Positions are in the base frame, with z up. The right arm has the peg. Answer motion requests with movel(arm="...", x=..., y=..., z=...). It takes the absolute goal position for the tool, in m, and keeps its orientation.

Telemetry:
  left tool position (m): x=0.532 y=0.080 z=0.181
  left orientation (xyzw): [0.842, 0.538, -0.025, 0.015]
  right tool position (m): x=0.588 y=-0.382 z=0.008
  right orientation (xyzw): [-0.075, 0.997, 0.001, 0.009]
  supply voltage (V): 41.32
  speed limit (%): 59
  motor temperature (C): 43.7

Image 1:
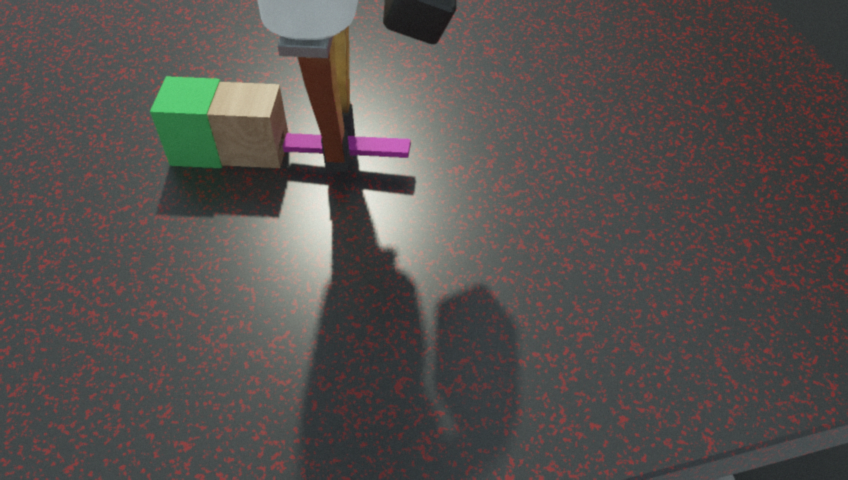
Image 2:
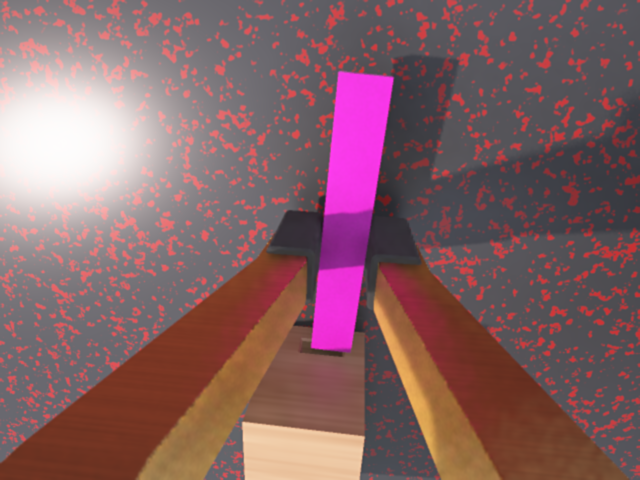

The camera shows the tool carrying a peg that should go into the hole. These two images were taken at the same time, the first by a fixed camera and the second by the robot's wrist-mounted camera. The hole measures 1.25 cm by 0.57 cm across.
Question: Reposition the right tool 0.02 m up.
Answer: movel(arm="right", x=0.588, y=-0.382, z=0.028)
